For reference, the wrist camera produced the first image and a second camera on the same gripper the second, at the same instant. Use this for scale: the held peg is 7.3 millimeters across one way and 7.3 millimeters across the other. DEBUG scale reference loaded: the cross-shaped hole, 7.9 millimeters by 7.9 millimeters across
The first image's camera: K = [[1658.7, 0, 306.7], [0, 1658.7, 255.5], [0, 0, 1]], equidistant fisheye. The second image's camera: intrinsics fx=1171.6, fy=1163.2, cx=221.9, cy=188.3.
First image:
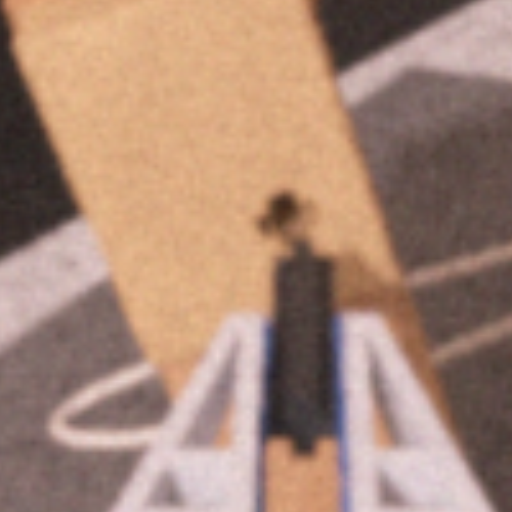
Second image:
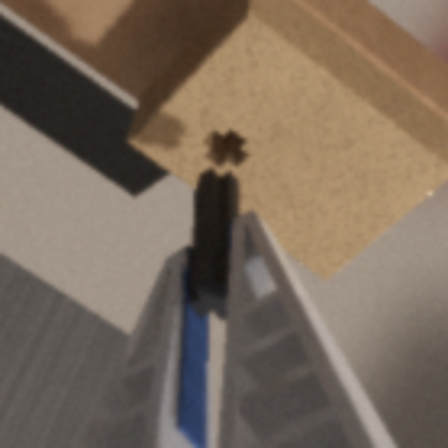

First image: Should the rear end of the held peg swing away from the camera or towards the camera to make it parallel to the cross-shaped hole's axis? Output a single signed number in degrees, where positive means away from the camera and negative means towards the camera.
0
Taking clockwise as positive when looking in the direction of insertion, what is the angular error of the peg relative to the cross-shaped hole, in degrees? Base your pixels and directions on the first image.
18°
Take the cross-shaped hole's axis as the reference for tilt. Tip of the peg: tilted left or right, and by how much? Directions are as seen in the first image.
Right by 9°
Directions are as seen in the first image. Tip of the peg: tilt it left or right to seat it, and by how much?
Left by 9°
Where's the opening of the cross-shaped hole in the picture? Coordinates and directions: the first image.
(289, 221)
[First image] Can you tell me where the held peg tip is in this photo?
(303, 265)
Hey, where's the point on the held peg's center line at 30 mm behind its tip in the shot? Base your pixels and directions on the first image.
(303, 404)
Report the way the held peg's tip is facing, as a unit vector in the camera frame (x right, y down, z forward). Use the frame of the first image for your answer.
[0.00, -0.48, 0.88]
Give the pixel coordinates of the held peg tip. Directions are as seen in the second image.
(216, 186)
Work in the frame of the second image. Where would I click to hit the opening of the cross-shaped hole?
(225, 149)
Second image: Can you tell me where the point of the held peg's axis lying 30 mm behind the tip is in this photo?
(215, 283)
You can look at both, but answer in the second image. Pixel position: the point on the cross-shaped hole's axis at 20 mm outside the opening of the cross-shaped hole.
(213, 215)
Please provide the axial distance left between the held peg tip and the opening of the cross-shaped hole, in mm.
12 mm
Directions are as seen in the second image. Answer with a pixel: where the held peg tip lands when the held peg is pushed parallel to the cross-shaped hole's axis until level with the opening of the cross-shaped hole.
(223, 148)
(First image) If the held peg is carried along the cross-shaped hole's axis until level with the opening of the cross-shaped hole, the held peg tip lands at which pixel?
(290, 223)
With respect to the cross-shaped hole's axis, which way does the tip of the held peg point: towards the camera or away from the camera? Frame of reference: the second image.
Away
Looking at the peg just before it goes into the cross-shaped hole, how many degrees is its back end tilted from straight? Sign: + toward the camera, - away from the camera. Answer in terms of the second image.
+7°
